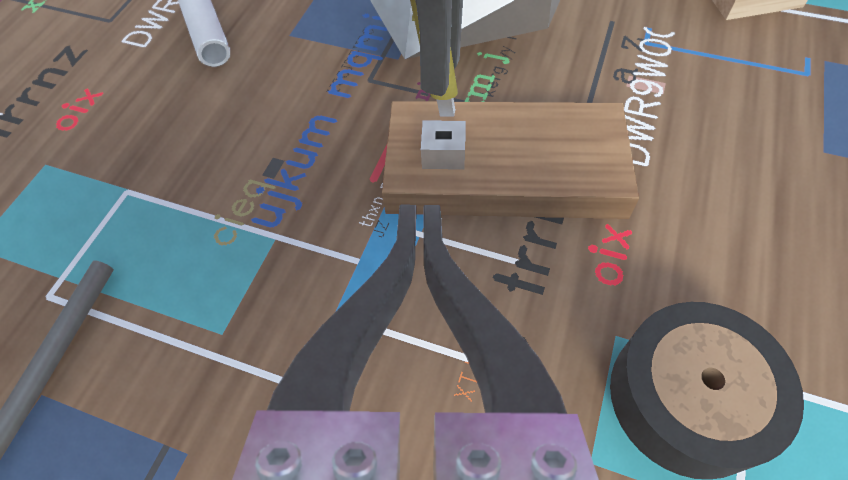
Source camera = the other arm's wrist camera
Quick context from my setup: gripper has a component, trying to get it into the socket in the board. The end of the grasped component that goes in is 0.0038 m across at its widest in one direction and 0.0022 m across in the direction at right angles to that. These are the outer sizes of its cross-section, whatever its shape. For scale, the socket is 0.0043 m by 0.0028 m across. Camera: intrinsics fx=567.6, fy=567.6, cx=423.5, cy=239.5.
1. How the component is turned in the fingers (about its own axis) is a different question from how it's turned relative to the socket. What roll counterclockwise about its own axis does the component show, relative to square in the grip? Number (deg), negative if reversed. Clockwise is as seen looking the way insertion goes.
8

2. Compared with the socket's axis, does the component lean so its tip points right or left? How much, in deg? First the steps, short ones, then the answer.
Tip at (447, 113)
10 mm back along its center line: (442, 85)
If it were straight, that would be at (447, 84)
The difference has a component of 4.9 px left
At about 4.07 px/mm, that's 4.9 / 4.07 = 1.2 mm
Its back end leans asin(1.2 / 10) = 7° that way, so its tip points right
=> 7° right

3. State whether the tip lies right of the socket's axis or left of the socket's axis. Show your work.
Tip at (447, 113), socket at (443, 135)
Gap along the axis ≈ 8.6 mm
Pushed straight in, it lands at (447, 135)
Its miss has a component of 4.4 px right
Scale that way ≈ 3.65 px/mm
Offset = 4.4 / 3.65 = 1.2 mm
=> right

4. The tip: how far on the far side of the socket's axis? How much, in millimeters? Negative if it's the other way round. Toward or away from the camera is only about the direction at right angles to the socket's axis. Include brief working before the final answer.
Tip at (447, 113), socket at (443, 135)
Gap along the axis ≈ 8.6 mm
Pushed straight in, it lands at (447, 135)
Its miss has a component of 0.3 px closer to the camera
Scale that way ≈ 2.79 px/mm
Offset = 0.3 / 2.79 = 0.1 mm
=> -0.1

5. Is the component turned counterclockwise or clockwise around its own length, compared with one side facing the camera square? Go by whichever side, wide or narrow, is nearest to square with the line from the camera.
clockwise

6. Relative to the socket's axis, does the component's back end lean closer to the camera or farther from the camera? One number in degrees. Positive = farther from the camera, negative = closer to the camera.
-1

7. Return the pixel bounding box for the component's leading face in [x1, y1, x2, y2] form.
[439, 110, 455, 116]

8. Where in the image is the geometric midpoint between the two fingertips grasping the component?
(440, 79)

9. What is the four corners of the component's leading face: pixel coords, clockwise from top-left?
(441, 110), (455, 110), (454, 116), (439, 116)

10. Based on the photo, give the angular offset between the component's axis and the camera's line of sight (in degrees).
43

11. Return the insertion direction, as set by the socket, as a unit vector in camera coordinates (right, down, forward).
[0.04, 0.51, 0.86]

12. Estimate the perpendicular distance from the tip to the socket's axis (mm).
1.2
